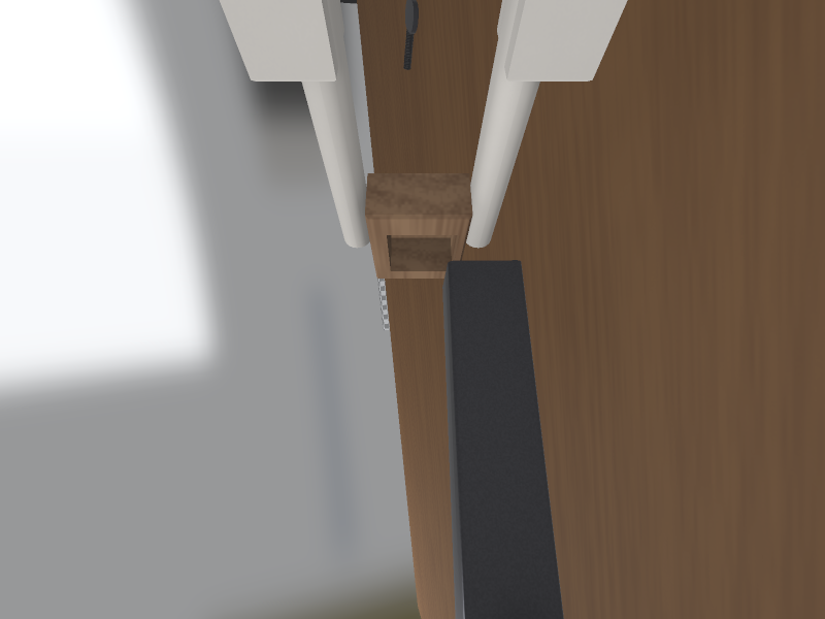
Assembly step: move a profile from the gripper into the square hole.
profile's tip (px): [478, 275]
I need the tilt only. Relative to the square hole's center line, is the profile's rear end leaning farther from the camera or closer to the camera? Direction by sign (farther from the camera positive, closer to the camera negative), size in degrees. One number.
4
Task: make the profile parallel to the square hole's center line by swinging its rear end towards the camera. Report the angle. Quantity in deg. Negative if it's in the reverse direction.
4
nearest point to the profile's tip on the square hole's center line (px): [422, 277]
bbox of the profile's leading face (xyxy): [442, 260, 522, 289]
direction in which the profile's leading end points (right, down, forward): [-0.01, -0.95, 0.33]
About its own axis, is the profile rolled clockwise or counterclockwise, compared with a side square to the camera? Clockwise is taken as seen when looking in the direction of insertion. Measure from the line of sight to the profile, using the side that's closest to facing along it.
clockwise
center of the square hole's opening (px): [422, 254]
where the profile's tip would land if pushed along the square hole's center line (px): [476, 253]
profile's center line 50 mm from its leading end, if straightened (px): [488, 389]
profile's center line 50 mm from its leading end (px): [487, 391]
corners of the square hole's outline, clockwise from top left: [386, 235], [459, 235], [452, 271], [390, 271]
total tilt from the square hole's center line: 4°
